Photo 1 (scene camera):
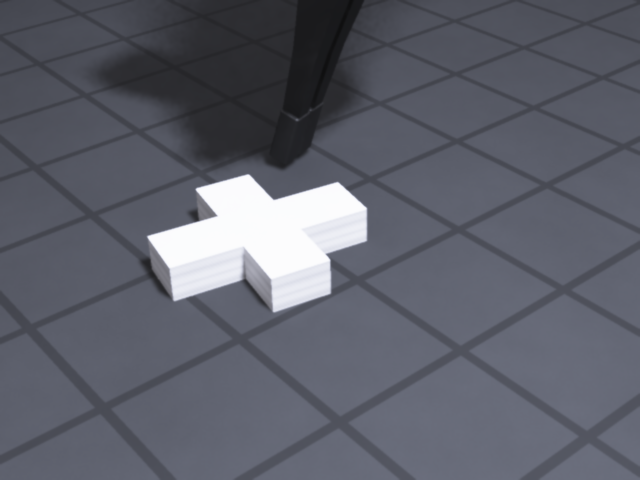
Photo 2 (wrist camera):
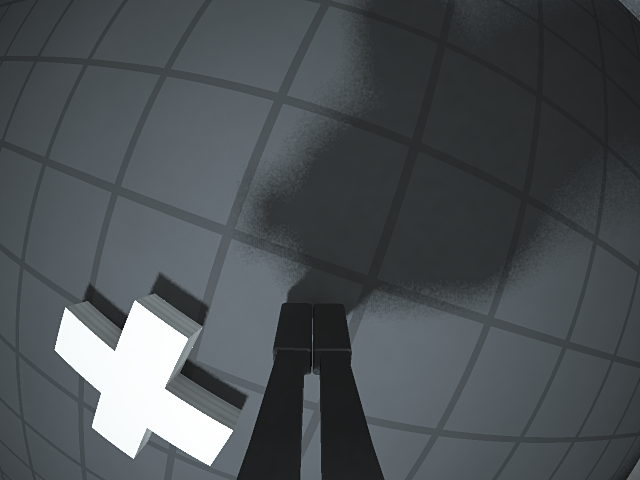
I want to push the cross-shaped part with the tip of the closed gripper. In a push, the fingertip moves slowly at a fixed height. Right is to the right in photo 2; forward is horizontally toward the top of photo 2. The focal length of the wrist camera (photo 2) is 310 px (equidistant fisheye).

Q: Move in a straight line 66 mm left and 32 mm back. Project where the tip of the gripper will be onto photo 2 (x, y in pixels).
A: [154, 381]

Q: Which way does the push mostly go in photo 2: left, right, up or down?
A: left

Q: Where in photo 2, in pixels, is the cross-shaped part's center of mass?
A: [139, 383]

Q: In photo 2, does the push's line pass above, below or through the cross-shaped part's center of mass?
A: Through it

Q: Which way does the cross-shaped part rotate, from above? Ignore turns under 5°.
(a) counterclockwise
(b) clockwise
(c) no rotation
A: c
